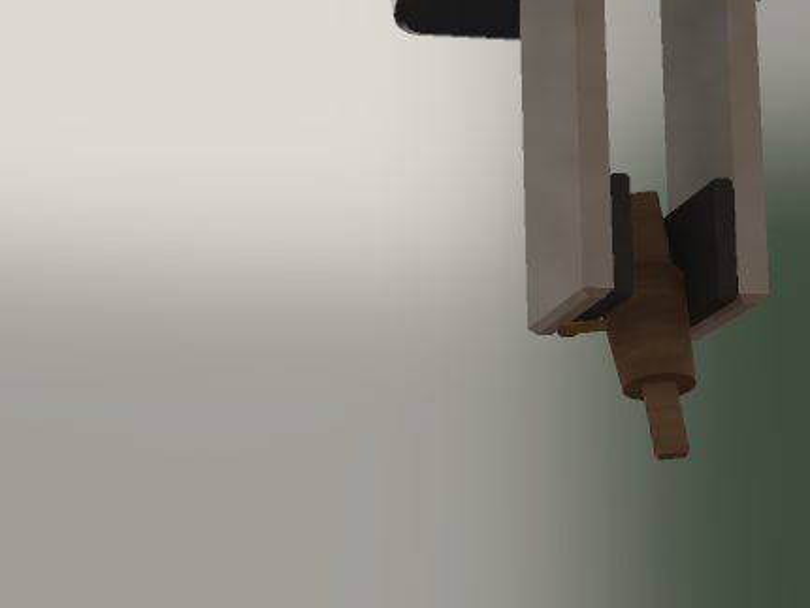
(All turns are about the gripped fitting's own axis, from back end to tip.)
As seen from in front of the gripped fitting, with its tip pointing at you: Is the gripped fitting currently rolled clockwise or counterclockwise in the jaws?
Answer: Counterclockwise
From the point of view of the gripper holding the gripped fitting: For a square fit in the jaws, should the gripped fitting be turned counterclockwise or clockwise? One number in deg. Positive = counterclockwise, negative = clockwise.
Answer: 15
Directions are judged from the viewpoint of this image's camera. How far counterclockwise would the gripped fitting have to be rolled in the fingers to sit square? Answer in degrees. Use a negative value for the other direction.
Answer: -15
